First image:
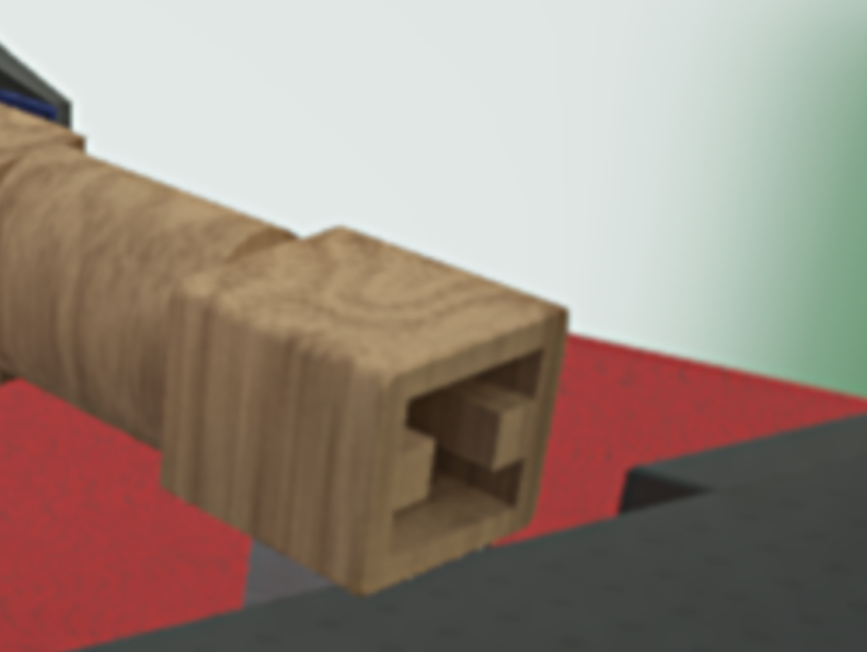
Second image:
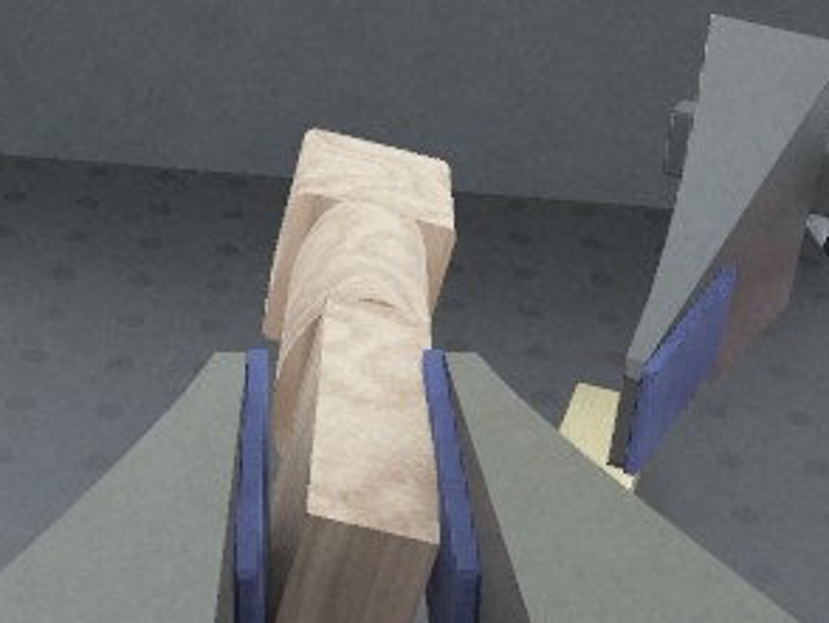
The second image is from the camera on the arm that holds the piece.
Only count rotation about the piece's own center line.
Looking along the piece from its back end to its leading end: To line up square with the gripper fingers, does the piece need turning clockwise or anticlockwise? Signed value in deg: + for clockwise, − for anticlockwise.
-14
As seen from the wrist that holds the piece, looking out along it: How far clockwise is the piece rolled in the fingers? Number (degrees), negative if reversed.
+14
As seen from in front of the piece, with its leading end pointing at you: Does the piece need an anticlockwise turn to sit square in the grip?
No
